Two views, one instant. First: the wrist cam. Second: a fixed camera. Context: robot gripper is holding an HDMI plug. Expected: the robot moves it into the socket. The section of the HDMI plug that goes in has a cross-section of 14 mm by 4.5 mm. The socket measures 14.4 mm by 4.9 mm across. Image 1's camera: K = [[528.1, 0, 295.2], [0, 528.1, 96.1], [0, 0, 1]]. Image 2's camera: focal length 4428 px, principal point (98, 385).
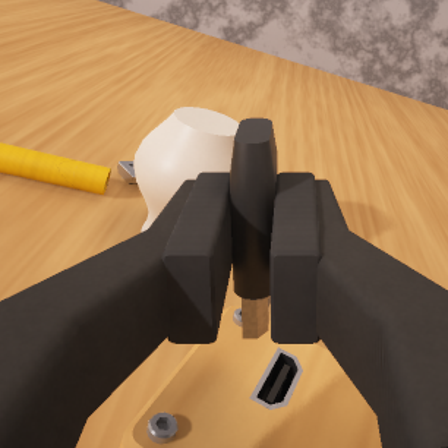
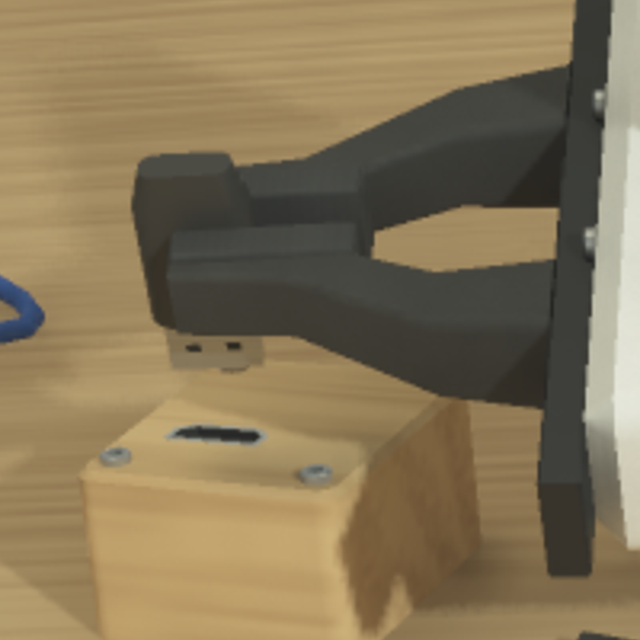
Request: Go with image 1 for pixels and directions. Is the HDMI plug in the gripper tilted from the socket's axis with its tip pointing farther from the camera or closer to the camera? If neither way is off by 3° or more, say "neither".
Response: farther

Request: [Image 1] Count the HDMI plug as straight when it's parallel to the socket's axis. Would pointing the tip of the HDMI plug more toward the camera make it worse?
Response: No

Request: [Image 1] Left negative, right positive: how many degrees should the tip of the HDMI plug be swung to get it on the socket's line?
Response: -17°

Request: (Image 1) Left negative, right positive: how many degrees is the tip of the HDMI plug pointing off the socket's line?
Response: 17°

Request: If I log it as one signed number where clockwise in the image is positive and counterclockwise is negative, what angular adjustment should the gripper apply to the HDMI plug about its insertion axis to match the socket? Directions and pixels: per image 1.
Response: 19°

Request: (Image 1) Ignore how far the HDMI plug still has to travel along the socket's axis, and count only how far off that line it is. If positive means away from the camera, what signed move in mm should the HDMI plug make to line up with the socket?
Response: +4.8 mm

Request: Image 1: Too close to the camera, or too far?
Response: Too close.
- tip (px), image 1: (257, 314)
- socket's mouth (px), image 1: (279, 379)
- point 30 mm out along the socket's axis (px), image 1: (326, 253)
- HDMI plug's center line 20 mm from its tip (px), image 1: (255, 217)
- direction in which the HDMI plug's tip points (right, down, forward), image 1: [0.00, 0.97, 0.25]
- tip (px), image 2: (219, 360)
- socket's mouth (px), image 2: (219, 434)
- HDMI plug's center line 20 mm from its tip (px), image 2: (200, 255)
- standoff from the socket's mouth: 15.6 mm
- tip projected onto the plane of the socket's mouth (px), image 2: (230, 455)
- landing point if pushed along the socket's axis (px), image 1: (235, 379)

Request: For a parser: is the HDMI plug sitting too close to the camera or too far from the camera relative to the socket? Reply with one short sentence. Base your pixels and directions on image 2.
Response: It is too close to the camera.

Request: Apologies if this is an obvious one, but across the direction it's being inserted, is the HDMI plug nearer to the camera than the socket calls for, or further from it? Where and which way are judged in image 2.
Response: nearer
